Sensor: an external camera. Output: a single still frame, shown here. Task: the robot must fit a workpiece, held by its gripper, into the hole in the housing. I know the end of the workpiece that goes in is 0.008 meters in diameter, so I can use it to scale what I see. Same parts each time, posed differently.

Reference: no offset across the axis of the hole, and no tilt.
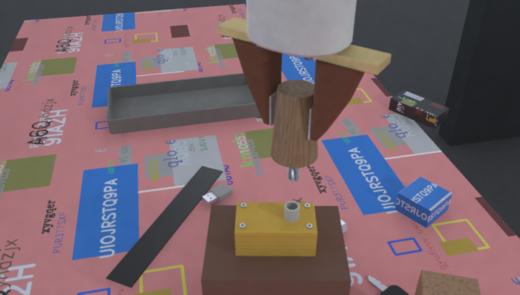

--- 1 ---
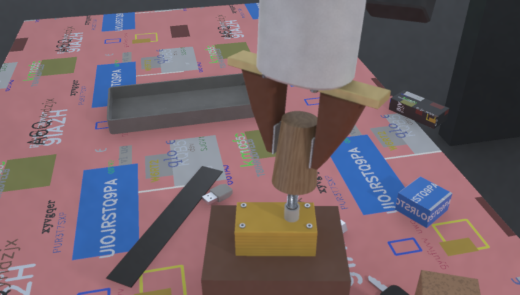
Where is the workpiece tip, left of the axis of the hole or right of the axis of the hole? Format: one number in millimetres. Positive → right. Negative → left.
-0.1
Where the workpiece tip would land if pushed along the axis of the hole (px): x=291, y=206
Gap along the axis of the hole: 0.5 mm

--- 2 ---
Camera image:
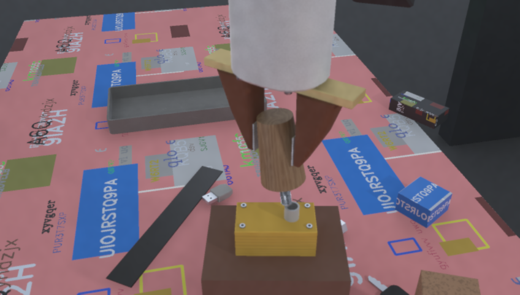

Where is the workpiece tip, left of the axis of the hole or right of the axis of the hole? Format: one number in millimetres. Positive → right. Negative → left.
-4.1
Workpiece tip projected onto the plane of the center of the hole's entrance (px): x=286, y=205
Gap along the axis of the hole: 2.5 mm

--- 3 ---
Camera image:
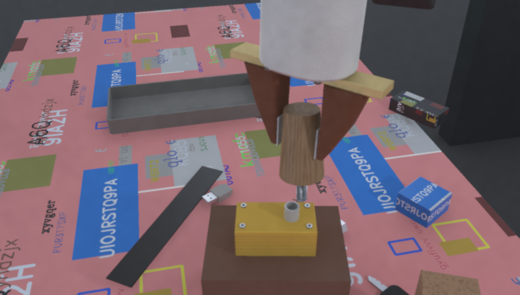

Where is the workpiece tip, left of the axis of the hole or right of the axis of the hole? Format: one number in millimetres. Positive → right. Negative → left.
6.9
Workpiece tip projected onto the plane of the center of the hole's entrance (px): x=301, y=204
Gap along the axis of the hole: 5.3 mm

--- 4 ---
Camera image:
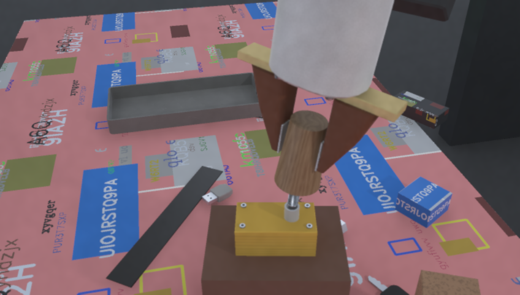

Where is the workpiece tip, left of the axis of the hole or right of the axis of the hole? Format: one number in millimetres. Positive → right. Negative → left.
0.3
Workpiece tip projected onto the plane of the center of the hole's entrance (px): x=292, y=209
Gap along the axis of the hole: 6.2 mm

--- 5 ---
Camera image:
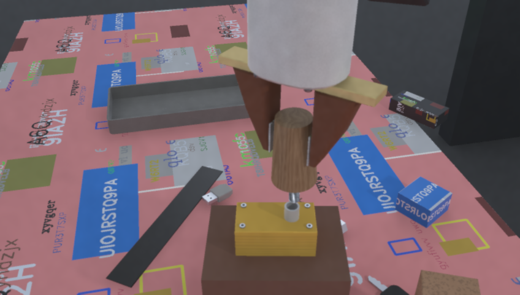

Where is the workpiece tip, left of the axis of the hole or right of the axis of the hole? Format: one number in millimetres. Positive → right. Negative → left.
1.4
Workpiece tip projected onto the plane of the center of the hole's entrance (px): x=293, y=206
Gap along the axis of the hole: 6.9 mm

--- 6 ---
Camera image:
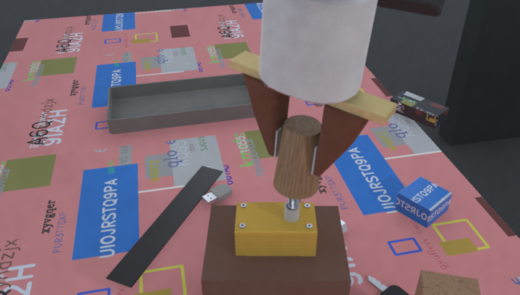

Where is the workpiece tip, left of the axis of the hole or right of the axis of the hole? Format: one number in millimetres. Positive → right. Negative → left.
0.8
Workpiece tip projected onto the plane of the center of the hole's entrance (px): x=293, y=207
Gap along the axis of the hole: 1.2 mm
